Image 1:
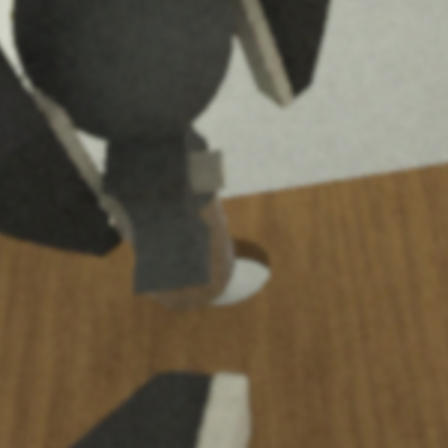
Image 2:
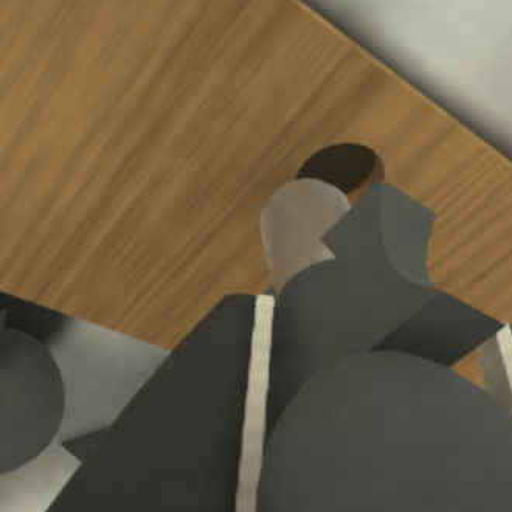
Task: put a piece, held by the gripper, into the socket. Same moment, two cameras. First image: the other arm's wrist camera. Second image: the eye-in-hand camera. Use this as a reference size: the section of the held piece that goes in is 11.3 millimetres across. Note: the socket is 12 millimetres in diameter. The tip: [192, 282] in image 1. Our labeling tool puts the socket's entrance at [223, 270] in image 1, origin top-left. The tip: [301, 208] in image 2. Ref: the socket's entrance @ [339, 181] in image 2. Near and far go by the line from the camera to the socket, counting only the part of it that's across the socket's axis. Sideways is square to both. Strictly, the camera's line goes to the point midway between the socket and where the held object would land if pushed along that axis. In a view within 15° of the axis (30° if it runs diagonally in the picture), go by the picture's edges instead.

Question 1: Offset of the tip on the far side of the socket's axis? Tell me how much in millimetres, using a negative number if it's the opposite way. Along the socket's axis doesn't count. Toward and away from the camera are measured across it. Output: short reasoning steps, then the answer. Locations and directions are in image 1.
Image 1: tip at [192, 282], socket at [223, 270]
Image 2: tip at [301, 208], socket at [339, 181]
Let g be the gap along the axis, d the offset away from image 1's camera, and s the offset to the right in image 1
s ≈ -4.2 mm
In image 1 it looks -0.5 mm out along the axis: 0.73 g + 0.68 d + 0.01 s = -0.5
In image 2 it looks 1.2 mm out along the axis: 0.64 g - 0.47 d + 0.61 s = 1.2
Solving: g = 3.0 mm, d = -3.9 mm
Final answer: -3.9
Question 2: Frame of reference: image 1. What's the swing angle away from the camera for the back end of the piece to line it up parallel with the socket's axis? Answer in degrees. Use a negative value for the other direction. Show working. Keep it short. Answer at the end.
Tip at [192, 282]
30 mm back along its center line: [138, 79]
If it were straight, that would be at [136, 80]
The difference has a component of 0.1 px towards the camera
At about 5.09 px/mm, that's 0.1 / 5.09 = 0.0 mm
Its back end leans asin(0.0 / 30) = 0° that way
Final answer: 0
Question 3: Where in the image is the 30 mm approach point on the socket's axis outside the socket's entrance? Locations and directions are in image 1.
[175, 75]
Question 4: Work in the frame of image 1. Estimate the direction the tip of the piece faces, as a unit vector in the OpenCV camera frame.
[0.09, 0.79, 0.61]
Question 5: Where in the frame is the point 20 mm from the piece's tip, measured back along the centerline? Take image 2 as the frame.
[345, 339]
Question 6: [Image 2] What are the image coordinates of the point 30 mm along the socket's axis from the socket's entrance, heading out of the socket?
[429, 389]
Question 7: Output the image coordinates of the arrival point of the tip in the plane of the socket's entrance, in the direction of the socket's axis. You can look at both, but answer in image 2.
[297, 193]
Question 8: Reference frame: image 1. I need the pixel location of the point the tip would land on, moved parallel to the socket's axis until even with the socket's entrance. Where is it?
[196, 299]
